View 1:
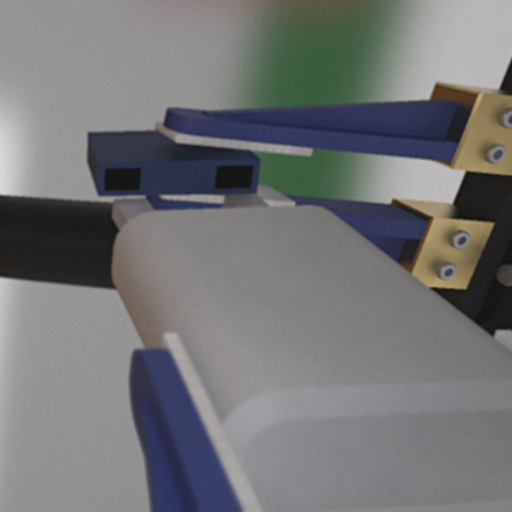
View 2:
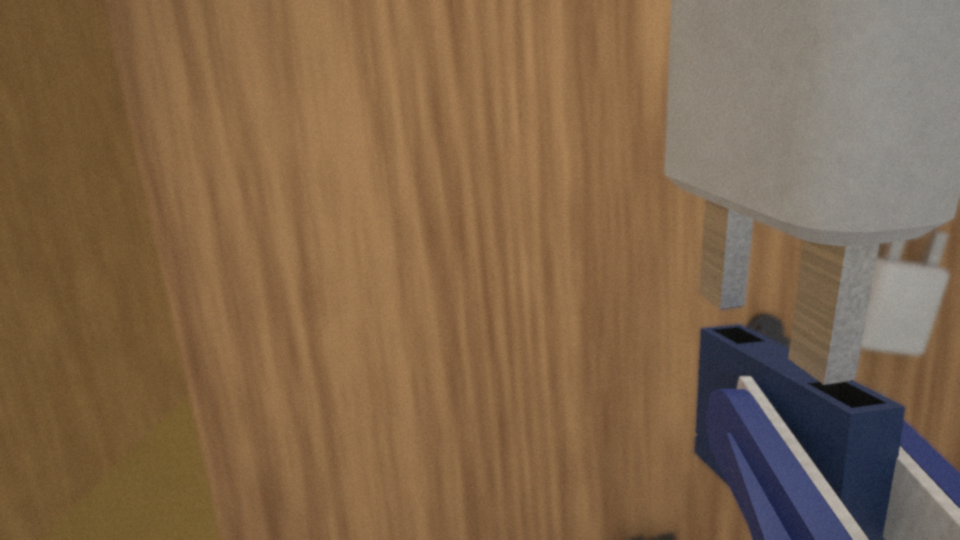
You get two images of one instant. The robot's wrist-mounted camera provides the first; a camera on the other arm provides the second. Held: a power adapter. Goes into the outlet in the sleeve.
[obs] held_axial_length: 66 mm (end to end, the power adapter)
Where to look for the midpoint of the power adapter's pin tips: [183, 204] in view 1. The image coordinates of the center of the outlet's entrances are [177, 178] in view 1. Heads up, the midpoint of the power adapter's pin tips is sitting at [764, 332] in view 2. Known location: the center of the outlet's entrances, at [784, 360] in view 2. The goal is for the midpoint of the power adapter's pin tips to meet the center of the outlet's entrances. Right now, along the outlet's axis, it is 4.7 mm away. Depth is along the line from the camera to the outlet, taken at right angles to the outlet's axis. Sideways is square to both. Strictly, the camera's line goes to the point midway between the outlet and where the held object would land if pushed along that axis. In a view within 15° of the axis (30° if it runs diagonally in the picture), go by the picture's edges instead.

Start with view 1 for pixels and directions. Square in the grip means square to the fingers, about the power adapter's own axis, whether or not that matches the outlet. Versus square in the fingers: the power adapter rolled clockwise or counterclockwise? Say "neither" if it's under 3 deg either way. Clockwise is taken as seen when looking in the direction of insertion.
neither
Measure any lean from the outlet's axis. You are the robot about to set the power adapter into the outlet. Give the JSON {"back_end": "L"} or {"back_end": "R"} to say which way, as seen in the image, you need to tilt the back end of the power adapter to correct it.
{"back_end": "L"}
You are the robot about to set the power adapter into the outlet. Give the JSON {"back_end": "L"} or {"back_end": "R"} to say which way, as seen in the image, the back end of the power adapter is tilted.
{"back_end": "R"}
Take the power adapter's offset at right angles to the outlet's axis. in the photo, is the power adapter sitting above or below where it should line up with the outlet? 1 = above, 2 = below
2
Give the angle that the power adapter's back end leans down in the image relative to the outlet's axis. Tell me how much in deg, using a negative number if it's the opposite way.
3
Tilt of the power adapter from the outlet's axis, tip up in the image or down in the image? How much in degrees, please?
Up, 3 deg
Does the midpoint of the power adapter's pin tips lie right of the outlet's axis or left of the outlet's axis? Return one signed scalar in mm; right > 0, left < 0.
0.5
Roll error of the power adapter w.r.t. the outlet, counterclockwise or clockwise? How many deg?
Clockwise, 2 deg
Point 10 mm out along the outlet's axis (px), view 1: [189, 196]
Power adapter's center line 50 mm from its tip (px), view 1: [317, 365]
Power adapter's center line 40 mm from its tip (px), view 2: [799, 21]
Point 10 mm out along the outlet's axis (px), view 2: [790, 292]
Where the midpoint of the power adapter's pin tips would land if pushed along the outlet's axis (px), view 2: [761, 363]
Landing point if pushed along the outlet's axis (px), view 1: [177, 196]
